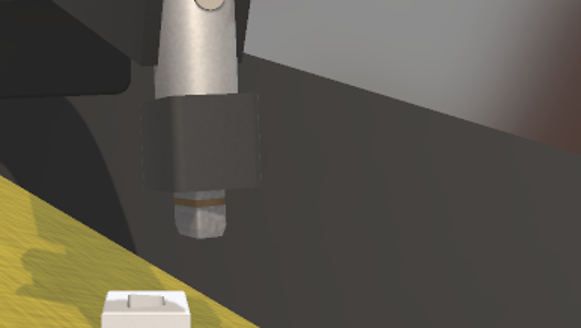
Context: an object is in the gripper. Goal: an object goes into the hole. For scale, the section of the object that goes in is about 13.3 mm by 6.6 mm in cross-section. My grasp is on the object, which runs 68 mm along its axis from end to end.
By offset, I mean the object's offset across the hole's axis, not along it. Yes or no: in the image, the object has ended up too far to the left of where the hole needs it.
No
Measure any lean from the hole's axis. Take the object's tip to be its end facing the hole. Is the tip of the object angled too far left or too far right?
Too far right
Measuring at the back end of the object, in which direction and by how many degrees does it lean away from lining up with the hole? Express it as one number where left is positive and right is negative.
+3°
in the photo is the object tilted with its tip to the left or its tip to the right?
right
